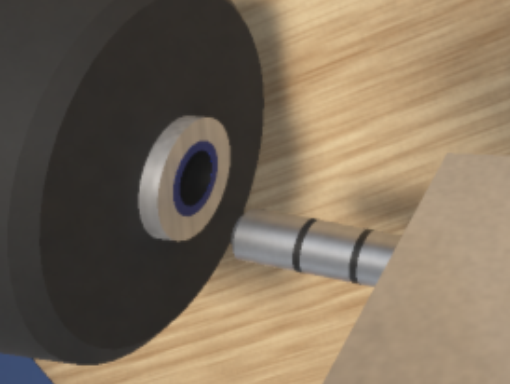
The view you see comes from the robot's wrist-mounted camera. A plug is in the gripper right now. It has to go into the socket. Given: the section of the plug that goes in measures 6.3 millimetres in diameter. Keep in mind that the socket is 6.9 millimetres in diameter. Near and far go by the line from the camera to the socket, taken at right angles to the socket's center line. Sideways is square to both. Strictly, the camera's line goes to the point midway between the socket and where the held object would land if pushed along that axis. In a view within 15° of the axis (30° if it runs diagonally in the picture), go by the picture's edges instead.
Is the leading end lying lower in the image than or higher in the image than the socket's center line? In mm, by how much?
5.7 mm lower

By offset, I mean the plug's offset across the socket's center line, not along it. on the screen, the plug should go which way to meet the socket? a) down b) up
b

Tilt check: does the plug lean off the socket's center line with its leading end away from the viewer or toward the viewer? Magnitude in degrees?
1° away

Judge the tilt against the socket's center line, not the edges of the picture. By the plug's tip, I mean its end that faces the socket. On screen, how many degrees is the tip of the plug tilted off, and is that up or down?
3°, up

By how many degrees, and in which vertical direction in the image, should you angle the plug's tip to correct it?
3° down

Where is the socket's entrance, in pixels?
(196, 178)

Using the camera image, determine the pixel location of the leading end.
(241, 232)

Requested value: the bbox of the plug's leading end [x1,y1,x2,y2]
[231, 214, 252, 250]

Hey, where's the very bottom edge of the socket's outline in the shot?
(188, 206)

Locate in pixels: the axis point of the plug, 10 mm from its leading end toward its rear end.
(313, 246)

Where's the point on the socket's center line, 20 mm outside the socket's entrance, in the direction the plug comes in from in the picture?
(342, 195)

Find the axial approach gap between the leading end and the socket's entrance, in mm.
6.8

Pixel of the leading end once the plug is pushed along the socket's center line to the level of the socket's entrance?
(192, 226)
